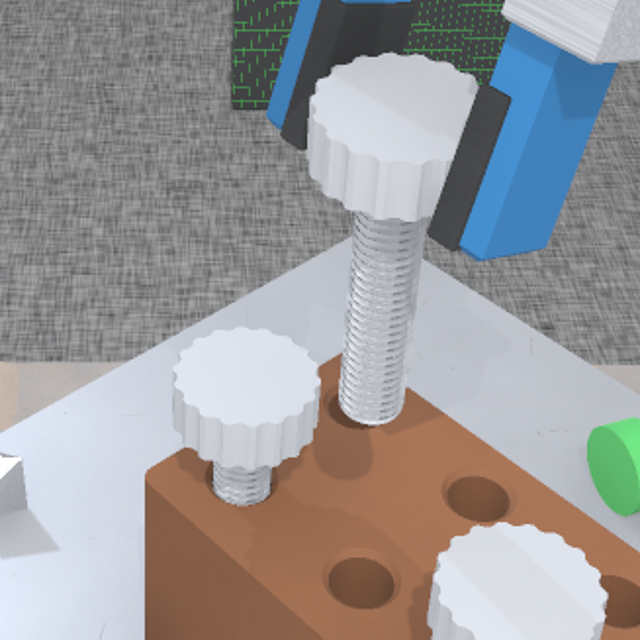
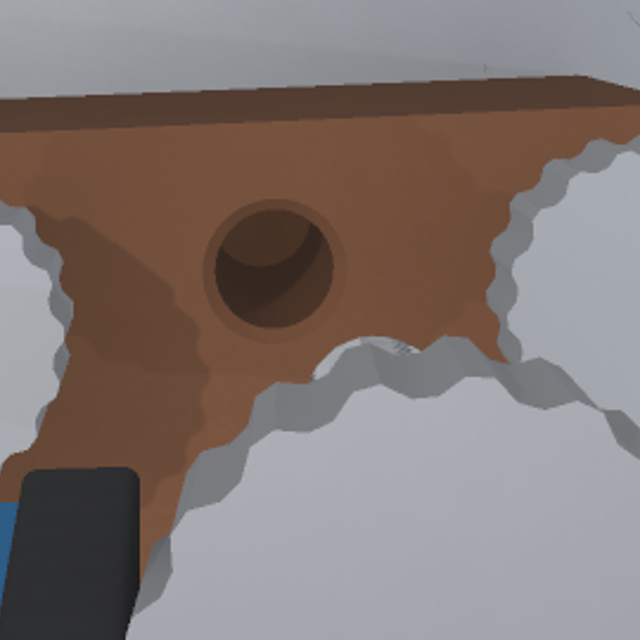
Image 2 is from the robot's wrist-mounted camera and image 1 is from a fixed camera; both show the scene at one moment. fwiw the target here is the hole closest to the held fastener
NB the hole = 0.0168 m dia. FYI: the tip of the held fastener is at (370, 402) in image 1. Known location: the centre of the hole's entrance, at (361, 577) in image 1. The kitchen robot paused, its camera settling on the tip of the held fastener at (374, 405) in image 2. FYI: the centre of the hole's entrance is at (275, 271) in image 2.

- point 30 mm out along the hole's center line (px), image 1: (371, 494)
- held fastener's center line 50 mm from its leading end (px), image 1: (387, 248)
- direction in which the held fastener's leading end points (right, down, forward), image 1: [0.01, 0.77, 0.63]
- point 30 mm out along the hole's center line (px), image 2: (286, 314)
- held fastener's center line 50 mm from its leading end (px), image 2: (404, 528)
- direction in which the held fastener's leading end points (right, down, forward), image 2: [-0.06, 0.09, 0.99]
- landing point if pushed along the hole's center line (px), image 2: (336, 313)
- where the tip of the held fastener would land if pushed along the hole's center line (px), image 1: (355, 546)
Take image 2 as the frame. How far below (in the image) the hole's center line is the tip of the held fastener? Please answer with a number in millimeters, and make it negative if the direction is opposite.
+6
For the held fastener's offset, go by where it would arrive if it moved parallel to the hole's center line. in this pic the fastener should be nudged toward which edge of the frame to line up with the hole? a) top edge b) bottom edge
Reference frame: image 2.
a
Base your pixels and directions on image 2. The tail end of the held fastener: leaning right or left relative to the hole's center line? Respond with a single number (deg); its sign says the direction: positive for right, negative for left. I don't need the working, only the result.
-3
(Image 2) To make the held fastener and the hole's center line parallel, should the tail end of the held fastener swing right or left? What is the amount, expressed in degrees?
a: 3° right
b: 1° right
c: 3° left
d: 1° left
a
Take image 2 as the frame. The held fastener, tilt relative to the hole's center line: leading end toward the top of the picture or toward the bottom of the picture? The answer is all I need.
down
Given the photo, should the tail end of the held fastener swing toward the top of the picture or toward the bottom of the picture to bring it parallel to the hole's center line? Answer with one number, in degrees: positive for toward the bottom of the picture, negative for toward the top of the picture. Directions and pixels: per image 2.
+3
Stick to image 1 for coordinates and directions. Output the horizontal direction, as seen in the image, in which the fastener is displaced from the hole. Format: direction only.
left
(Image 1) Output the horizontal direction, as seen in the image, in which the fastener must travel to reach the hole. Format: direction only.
right
